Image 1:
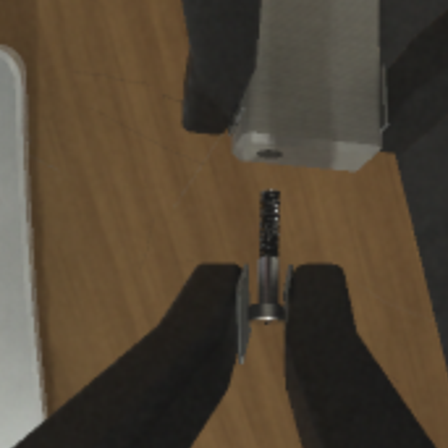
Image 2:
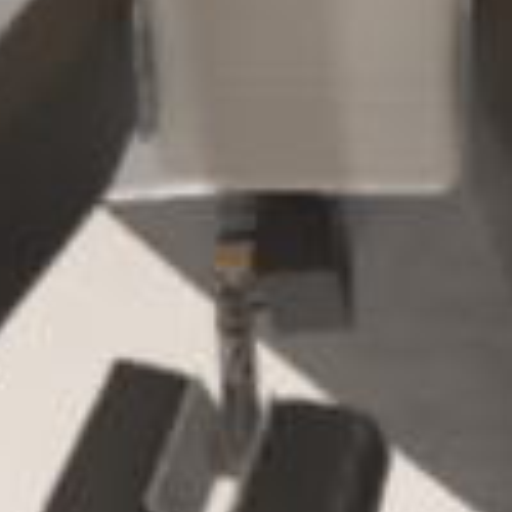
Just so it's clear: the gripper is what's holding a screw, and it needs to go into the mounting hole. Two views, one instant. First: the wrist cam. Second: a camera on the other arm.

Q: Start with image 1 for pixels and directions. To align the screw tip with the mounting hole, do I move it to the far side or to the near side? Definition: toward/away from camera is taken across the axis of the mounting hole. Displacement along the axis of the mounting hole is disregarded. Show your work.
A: Image 1: tip at (270, 192), mounting hole at (270, 154)
Image 2: tip at (231, 258), mounting hole at (237, 158)
Let g be the gap along the axis, d the offset away from image 1's camera, and s the offset to the right in image 1
s ≈ 0.3 mm
In image 1 it looks 7.2 mm out along the axis: 0.95 g + 0.32 d = 7.2
In image 2 it looks 9.7 mm out along the axis: 0.88 g - 0.44 d + 0.17 s = 9.7
Solving: g = 8.9 mm, d = -4.0 mm
Answer: Far side
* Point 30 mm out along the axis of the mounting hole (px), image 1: (266, 304)
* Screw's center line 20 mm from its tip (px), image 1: (268, 295)
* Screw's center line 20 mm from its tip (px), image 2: (242, 424)
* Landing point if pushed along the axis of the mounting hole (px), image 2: (226, 177)
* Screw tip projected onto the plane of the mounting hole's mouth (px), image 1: (271, 147)
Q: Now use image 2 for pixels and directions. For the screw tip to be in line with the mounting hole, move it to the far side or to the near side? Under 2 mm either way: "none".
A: Far side
